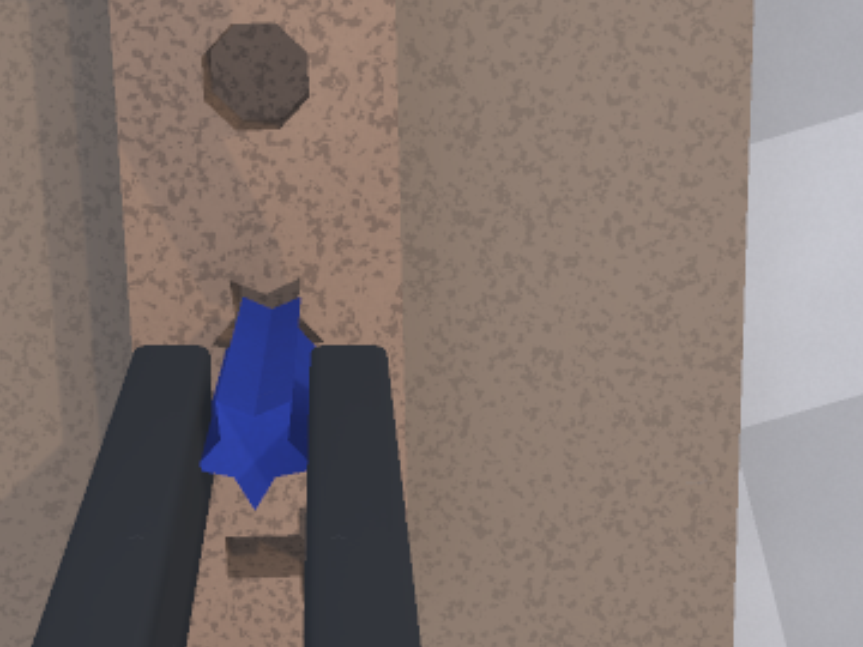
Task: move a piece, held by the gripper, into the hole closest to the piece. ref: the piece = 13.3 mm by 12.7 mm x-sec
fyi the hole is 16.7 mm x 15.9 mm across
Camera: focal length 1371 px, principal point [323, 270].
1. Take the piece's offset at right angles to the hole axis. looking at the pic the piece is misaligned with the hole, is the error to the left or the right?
to the right
